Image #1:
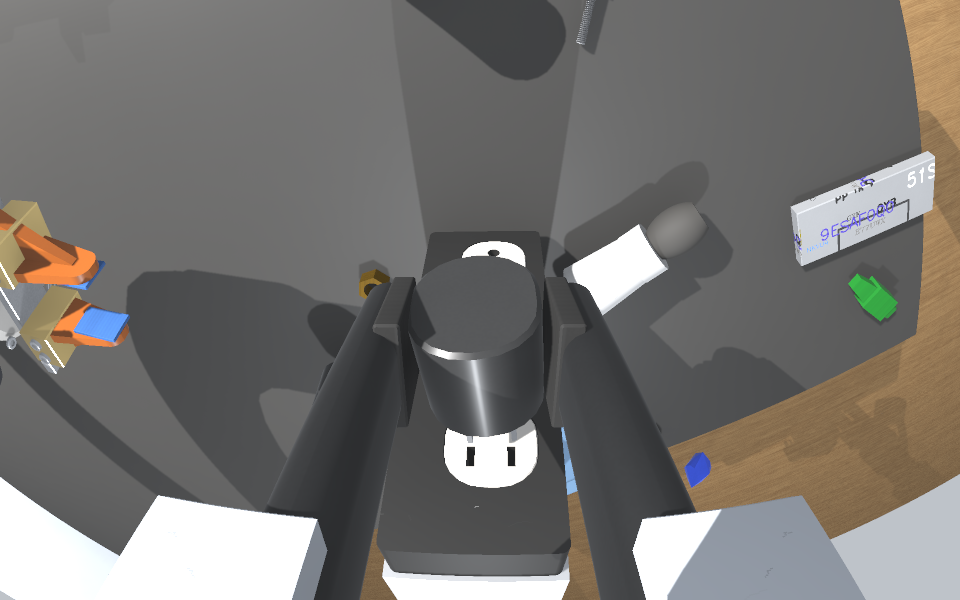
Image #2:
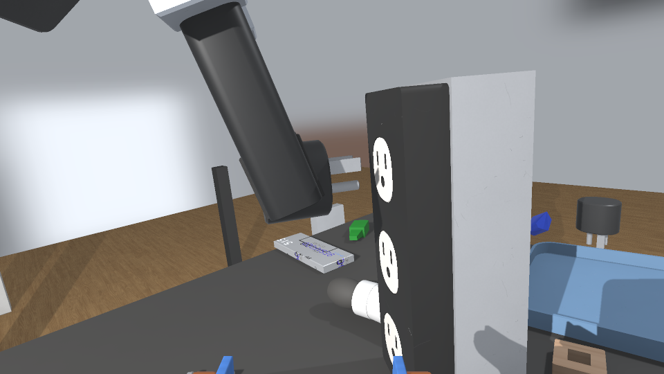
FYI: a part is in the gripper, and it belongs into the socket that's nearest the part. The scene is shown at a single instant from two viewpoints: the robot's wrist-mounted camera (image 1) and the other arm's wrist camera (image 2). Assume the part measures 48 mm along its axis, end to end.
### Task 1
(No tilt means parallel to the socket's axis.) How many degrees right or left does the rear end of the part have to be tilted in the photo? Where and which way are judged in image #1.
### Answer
4.3° right.

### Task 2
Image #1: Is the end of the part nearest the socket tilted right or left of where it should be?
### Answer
right

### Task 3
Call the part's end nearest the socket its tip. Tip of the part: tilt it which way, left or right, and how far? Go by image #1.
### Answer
4.3° to the left
